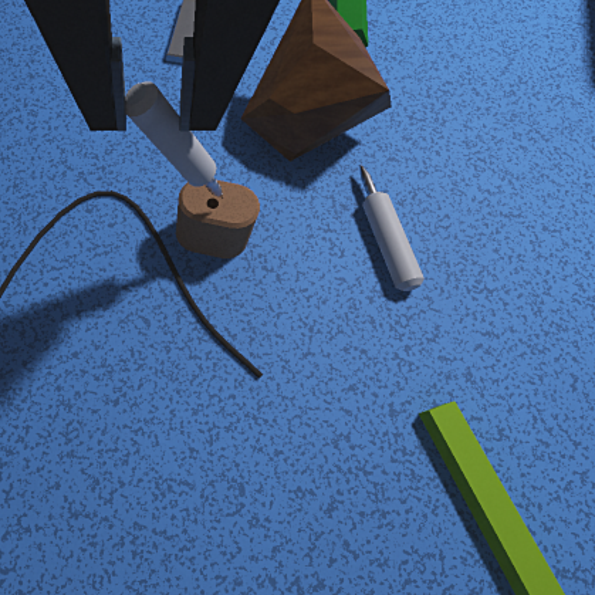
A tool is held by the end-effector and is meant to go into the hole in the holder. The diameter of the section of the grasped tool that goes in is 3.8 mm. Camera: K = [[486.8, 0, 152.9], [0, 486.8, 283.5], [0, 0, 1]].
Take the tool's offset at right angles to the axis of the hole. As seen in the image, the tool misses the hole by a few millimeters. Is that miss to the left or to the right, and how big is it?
To the right, 2.9 mm
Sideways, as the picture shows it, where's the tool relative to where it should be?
Too far right
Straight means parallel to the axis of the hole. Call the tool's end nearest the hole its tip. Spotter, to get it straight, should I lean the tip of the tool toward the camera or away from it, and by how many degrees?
Toward the camera, 9°
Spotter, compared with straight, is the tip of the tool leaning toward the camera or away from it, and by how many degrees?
Away from the camera, 9°
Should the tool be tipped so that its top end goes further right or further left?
right
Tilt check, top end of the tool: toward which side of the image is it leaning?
Left
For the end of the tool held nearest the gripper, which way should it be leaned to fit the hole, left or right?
right
